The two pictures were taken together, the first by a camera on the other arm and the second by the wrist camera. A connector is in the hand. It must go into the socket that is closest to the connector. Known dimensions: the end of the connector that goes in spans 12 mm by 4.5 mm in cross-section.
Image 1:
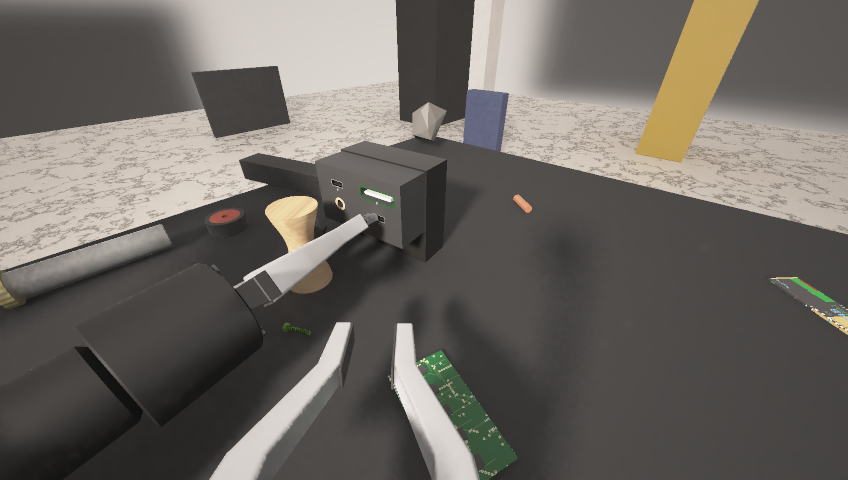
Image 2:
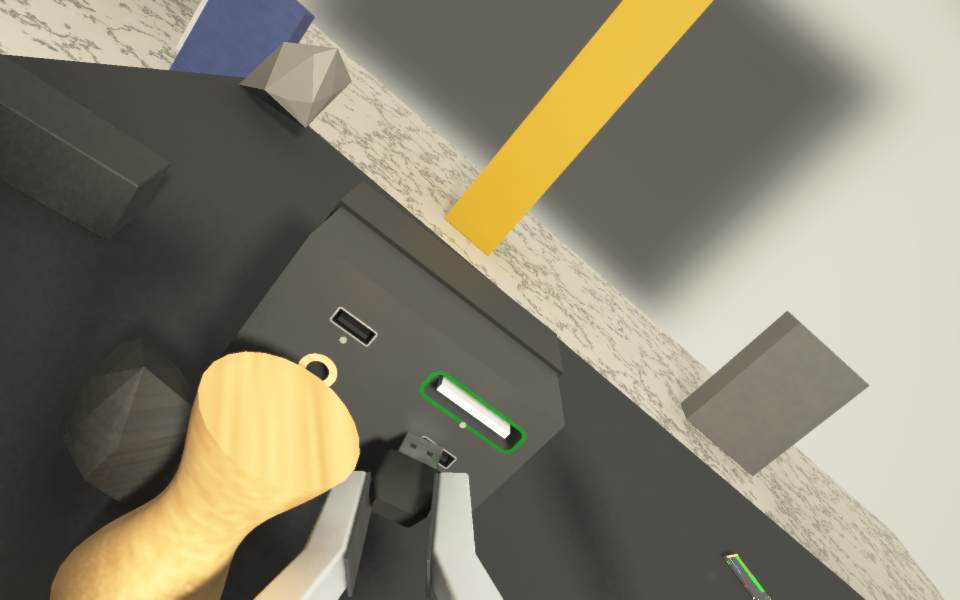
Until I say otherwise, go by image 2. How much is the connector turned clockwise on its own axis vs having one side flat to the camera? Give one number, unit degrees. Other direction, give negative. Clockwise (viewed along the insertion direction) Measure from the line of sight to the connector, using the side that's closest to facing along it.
2

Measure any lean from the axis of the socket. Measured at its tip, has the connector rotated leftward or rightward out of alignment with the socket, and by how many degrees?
Rightward, 7°

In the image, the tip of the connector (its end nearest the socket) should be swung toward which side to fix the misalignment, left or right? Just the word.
left

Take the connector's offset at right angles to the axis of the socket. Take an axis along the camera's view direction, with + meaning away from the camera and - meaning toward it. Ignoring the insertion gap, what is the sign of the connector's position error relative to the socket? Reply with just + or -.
-

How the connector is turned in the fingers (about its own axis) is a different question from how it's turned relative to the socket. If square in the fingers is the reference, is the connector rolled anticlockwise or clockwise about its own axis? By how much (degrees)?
clockwise, 23°

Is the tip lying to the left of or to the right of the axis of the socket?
left

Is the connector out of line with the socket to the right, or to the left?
left

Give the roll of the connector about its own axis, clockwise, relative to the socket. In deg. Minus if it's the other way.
-16

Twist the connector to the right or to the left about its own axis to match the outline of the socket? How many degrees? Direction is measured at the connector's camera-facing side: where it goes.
right, 16°
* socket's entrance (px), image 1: (378, 218)
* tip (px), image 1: (373, 216)
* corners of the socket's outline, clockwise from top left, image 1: (372, 213), (384, 217), (384, 222), (372, 218)
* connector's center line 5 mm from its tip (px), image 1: (368, 218)
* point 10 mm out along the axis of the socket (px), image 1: (369, 223)
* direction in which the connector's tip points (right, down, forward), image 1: [0.66, -0.44, 0.60]
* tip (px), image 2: (423, 444)
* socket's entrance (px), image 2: (435, 452)
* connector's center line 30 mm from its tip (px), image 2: (394, 510)
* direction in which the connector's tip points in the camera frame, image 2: [0.15, -0.34, 0.93]
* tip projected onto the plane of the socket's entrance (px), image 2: (423, 443)
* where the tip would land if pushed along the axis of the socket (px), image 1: (373, 215)
